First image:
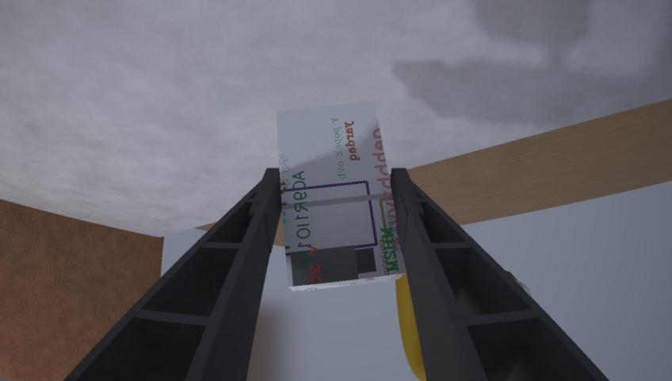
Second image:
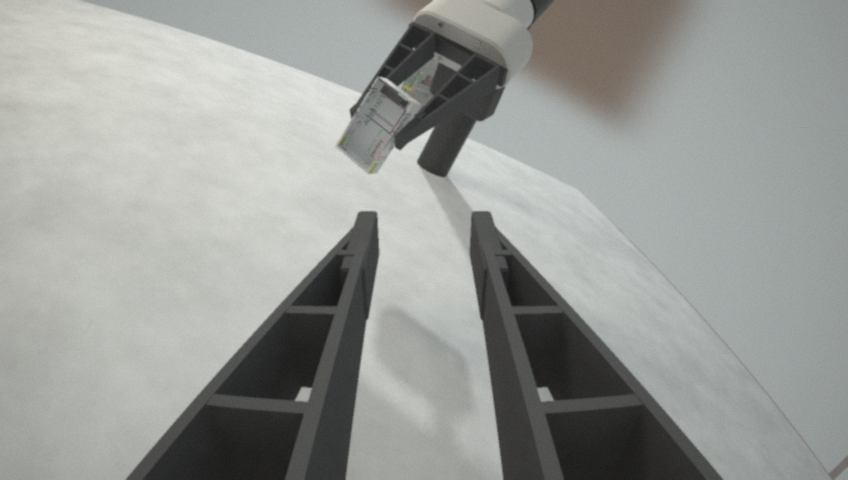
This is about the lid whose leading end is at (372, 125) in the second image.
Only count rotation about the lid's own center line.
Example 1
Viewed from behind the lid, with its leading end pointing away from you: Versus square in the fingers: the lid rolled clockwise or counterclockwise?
Counterclockwise

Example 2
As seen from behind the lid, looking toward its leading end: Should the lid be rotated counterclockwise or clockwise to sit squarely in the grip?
Clockwise

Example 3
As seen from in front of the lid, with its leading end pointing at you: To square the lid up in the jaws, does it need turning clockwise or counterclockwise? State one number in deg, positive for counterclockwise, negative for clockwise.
7

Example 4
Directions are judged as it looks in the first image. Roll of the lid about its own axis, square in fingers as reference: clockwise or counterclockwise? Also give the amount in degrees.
Counterclockwise, 7 degrees
